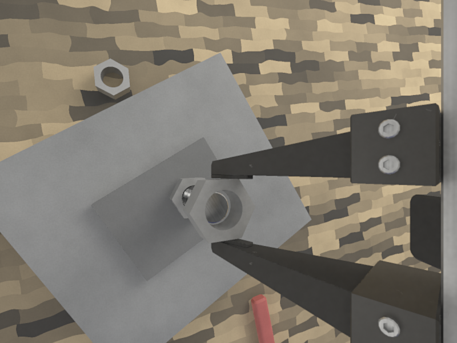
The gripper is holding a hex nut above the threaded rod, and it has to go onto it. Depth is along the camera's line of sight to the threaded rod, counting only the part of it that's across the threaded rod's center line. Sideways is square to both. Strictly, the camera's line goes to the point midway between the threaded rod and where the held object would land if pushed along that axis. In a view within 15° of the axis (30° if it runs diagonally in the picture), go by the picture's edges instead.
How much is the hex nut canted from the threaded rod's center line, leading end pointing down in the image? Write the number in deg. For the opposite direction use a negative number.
+2.5
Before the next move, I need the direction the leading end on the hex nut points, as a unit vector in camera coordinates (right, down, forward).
[-0.38, 0.03, 0.93]
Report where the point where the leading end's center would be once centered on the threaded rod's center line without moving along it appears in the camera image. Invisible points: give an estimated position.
(216, 209)
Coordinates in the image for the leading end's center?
(213, 206)
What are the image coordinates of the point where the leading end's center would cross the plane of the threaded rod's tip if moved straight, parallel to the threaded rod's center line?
(211, 205)
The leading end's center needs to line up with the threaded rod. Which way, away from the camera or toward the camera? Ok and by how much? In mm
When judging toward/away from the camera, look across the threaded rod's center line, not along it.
Away, 2 mm
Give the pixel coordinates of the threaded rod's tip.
(214, 207)
